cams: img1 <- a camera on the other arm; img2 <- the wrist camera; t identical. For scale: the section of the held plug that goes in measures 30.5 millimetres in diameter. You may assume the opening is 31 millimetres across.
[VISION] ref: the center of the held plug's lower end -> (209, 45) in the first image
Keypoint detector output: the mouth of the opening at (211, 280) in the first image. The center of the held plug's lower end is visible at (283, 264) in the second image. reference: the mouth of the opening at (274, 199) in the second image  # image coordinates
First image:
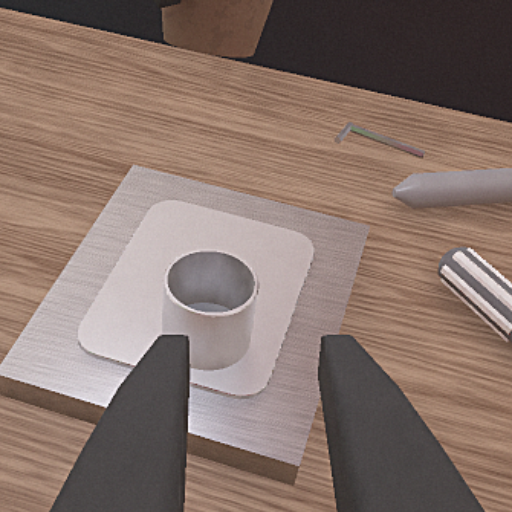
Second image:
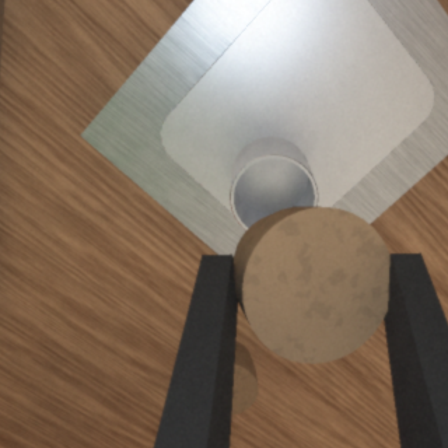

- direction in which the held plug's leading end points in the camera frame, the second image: [-0.30, -0.26, 0.92]
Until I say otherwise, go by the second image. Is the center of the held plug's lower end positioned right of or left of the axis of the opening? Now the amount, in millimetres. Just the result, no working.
0 mm
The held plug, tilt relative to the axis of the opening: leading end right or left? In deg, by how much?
left, 14°
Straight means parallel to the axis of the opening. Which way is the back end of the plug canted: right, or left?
It's canted right.
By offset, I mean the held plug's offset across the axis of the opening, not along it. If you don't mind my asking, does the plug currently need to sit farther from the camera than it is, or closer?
farther
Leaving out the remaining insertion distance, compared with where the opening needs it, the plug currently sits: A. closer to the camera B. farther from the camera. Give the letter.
A
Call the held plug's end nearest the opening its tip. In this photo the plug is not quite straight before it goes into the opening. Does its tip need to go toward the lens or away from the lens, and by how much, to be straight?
Toward the lens, 12°
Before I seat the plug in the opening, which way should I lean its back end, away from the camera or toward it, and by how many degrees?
Away from the camera, by 12 degrees.
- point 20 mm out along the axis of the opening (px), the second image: (277, 217)
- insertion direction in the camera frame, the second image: [-0.08, -0.49, 0.87]
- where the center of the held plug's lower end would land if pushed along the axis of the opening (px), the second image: (270, 172)
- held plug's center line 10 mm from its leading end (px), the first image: (214, 7)
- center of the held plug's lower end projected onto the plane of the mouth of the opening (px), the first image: (194, 263)
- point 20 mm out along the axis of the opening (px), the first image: (215, 237)
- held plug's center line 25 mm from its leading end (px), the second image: (317, 286)
